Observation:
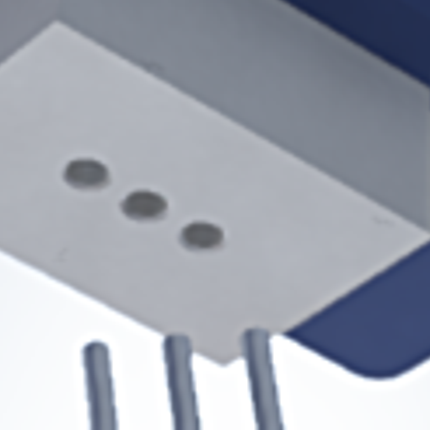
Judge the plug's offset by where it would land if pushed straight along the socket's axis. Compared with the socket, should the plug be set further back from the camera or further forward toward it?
Further back
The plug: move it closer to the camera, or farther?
Farther
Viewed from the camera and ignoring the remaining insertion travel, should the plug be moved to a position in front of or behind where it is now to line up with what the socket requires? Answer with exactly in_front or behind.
behind
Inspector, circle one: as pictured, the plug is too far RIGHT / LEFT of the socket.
Right
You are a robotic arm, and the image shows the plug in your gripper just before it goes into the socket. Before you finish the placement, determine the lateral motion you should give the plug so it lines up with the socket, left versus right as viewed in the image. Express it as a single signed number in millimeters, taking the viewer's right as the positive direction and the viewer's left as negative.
-2 mm
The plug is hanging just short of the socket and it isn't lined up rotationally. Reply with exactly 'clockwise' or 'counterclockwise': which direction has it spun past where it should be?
counterclockwise
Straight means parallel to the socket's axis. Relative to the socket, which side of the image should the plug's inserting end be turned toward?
Right
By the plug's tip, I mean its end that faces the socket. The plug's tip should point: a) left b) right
b
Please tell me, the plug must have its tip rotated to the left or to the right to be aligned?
To the right.
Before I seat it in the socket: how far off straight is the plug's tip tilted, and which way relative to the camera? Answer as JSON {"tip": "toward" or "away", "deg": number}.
{"tip": "away", "deg": 4}
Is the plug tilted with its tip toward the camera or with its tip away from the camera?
It's tilted 4° with its tip away from the camera.
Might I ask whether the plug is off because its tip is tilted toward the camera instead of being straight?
No
